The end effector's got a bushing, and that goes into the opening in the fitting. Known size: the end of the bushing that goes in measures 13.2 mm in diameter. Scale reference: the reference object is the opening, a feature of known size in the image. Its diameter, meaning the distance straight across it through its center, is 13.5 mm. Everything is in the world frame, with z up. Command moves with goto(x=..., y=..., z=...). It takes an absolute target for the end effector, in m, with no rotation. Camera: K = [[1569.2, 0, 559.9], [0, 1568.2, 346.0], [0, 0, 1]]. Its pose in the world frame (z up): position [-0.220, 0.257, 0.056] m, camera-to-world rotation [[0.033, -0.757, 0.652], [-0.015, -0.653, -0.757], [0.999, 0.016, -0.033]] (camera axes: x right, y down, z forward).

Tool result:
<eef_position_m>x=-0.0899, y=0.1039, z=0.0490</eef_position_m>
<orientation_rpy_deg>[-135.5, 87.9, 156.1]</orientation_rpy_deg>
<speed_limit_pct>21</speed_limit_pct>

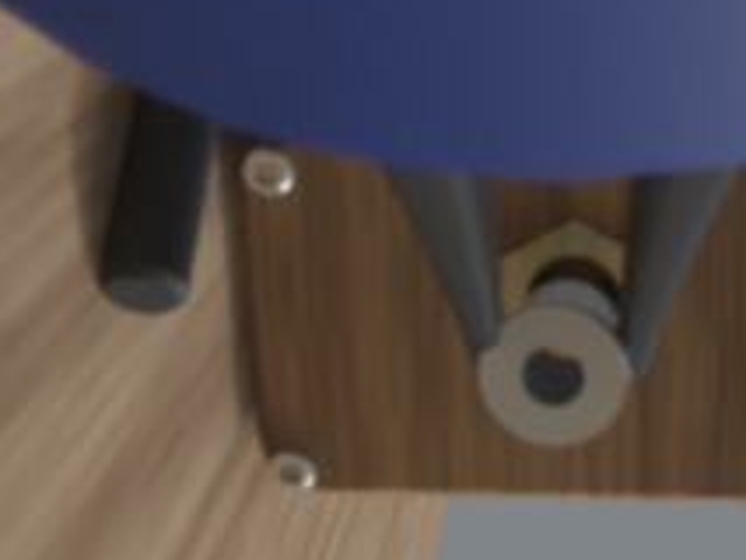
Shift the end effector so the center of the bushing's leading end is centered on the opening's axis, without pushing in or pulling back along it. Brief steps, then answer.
Now at x=-0.0899, y=0.1039, z=0.0490
Move by x=-0.0017, y=-0.0035, z=0.0002
x: -0.0899 - 0.0017 = -0.0916
y: 0.1039 - 0.0035 = 0.1004
z: 0.0490 + 0.0002 = 0.0492
Final answer: goto(x=-0.0916, y=0.1004, z=0.0492)
